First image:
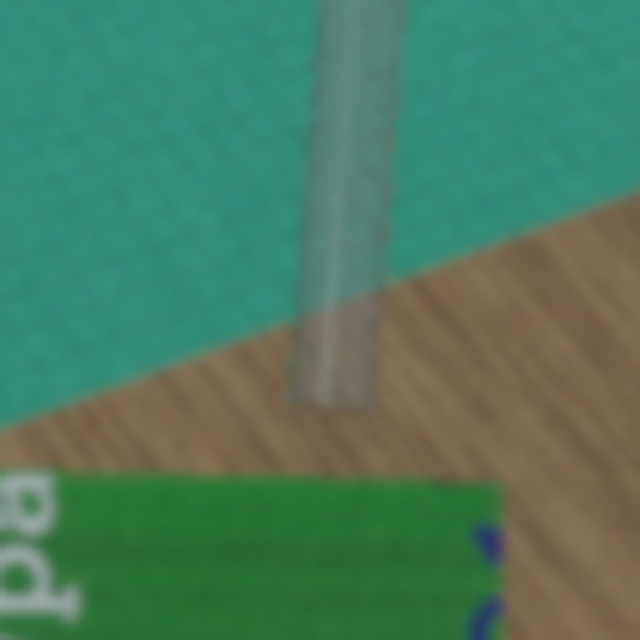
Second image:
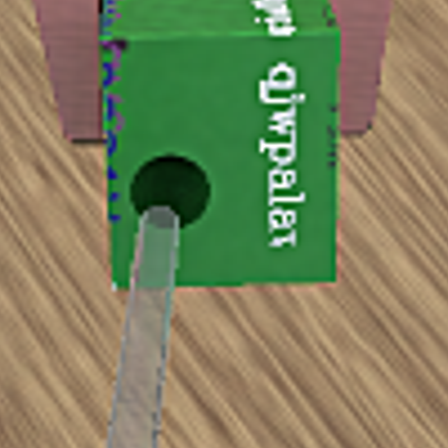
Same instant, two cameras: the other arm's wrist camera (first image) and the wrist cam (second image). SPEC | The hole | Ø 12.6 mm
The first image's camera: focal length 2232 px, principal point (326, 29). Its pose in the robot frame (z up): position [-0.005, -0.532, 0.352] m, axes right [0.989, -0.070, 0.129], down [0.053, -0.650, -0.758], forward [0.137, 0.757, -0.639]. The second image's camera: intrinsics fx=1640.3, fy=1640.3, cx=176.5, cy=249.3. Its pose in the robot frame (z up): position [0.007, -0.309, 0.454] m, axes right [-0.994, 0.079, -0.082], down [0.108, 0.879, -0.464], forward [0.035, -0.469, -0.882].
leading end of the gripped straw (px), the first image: (331, 408)
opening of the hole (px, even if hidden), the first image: (307, 485)
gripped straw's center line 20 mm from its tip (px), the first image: (352, 127)
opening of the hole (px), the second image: (170, 192)
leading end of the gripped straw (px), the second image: (159, 223)
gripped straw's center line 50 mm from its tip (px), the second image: (139, 383)
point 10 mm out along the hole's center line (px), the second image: (170, 218)
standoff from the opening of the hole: 5.3 mm
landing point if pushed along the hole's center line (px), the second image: (159, 210)
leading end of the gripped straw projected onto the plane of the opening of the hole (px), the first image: (330, 486)
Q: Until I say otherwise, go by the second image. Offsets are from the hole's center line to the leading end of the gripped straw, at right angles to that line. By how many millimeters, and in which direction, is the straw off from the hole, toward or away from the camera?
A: 2.9 mm away from the camera
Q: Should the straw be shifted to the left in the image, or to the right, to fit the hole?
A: It should be shifted to the right.
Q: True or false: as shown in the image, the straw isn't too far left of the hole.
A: False
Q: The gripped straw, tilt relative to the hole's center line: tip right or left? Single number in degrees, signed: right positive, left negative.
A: 3.1
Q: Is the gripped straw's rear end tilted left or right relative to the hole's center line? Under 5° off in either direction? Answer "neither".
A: neither
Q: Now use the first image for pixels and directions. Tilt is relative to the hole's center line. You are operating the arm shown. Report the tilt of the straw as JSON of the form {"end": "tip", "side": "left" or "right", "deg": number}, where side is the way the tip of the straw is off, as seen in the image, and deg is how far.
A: {"end": "tip", "side": "left", "deg": 3.1}
